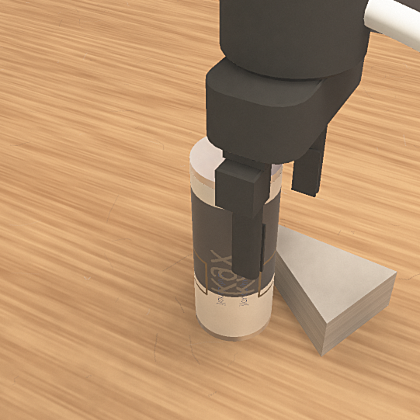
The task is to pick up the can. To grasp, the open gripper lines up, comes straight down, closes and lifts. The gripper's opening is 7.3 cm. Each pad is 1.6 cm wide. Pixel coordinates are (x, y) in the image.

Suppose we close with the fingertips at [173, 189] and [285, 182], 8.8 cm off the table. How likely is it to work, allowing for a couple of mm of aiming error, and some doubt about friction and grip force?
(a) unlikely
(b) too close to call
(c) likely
a
